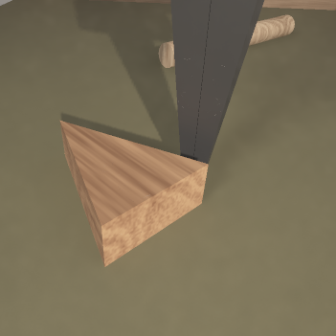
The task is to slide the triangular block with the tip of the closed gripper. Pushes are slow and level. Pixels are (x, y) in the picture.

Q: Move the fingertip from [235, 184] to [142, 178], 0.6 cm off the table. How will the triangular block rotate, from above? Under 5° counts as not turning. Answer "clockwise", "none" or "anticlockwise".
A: none
